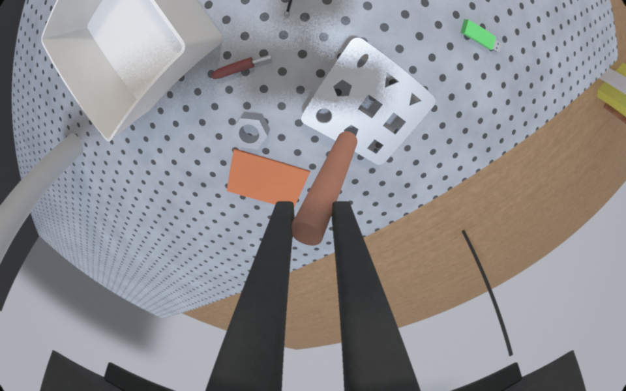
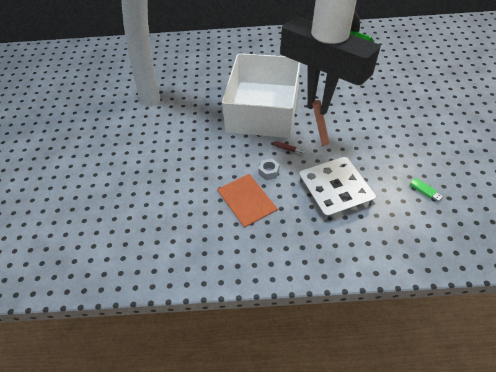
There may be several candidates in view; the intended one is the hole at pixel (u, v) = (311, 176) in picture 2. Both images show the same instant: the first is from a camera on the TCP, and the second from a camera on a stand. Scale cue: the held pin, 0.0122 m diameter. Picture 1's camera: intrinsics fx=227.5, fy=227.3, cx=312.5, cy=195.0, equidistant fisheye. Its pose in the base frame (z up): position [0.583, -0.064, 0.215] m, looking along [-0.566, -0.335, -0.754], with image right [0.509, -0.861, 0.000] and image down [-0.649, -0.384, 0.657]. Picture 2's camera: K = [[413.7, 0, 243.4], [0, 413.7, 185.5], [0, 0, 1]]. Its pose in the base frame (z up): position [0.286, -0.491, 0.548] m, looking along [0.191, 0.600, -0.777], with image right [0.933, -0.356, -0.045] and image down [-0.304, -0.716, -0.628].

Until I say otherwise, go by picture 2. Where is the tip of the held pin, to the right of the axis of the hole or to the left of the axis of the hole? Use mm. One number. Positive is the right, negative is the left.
15
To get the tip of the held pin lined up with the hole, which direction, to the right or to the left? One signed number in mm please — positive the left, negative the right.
15
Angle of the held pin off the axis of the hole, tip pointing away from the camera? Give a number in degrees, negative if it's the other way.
-8
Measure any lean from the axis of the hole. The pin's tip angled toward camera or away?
toward
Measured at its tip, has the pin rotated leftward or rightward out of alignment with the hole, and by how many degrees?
Rightward, 17°
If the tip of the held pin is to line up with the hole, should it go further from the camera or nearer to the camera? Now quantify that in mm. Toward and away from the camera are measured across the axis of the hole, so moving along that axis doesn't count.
7 mm nearer
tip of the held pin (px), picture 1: [347, 140]
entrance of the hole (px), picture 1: [324, 116]
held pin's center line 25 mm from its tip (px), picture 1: [337, 162]
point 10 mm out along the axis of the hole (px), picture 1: [324, 120]
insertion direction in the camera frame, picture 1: [0.00, -0.66, 0.75]
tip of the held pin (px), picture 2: [325, 143]
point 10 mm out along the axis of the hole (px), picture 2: [311, 172]
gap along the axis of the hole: 73 mm
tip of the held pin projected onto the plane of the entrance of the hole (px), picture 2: [320, 174]
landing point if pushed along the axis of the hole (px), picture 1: [336, 102]
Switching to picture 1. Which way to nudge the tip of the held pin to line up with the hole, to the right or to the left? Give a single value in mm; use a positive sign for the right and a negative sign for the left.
-13
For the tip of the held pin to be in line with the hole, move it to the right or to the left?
left
